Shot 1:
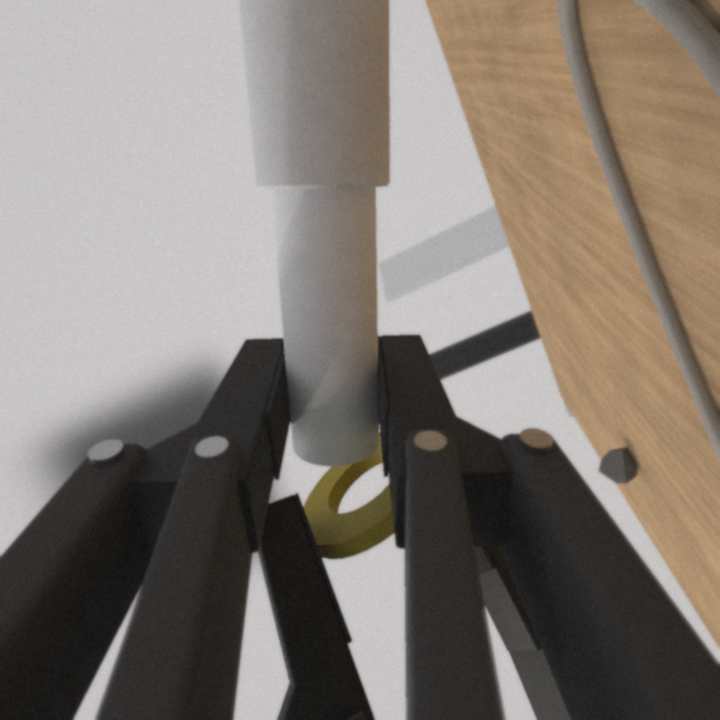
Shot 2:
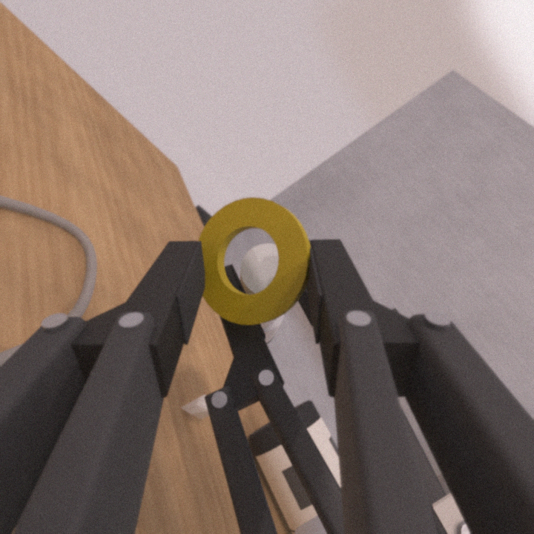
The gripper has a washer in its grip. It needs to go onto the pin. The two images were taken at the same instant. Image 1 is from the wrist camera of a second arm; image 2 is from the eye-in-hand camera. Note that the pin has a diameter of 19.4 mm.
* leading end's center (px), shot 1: (363, 478)
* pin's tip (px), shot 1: (336, 442)
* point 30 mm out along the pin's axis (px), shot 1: (341, 548)
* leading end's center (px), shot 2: (252, 261)
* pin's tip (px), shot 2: (269, 269)
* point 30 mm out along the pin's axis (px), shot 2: (278, 229)
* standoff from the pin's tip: 11 mm
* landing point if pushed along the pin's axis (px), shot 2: (251, 273)
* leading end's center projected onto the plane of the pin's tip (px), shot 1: (362, 439)
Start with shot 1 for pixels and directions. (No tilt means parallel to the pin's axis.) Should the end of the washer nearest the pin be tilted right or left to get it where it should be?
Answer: right
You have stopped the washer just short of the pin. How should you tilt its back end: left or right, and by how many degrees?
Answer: Left, 33°
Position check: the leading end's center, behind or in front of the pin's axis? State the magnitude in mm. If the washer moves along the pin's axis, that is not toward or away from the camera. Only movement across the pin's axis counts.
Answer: 1 mm behind
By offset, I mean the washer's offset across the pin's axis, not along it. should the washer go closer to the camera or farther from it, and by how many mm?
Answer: closer to the camera, 1 mm
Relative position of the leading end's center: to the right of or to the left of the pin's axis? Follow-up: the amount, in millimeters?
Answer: 6 mm right
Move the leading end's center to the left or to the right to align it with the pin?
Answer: left
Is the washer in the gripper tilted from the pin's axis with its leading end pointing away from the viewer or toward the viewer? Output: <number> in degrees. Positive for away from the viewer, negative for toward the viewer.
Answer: 4
